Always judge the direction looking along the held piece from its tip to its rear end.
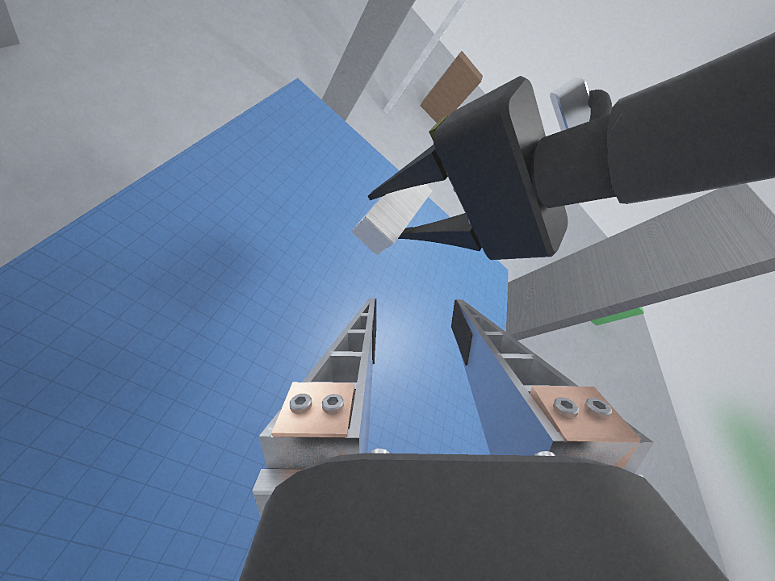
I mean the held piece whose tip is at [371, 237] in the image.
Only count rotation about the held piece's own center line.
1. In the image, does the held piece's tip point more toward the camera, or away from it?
toward

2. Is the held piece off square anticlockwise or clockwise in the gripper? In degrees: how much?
anticlockwise, 18.3°
